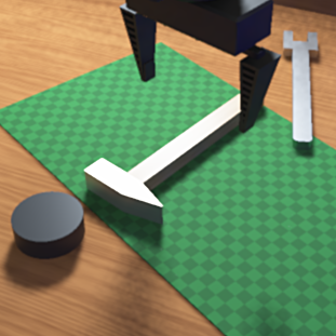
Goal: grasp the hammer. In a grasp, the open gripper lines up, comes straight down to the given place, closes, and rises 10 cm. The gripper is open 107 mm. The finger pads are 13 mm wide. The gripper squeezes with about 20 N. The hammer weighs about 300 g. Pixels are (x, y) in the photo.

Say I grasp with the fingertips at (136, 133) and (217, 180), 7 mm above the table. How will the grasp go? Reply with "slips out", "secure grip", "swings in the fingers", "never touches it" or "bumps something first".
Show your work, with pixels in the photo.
Way in: clear.
The fingers overlap it by 9 mm from their tips.
Width at the pads: 19 mm
Once gripped, the pads press on it head-on.
Weight: about 300 g
Center of mass: (132, 182), 57 mm horizontally from the middle of where it's gripped
The pads can hold that.
Answer: secure grip
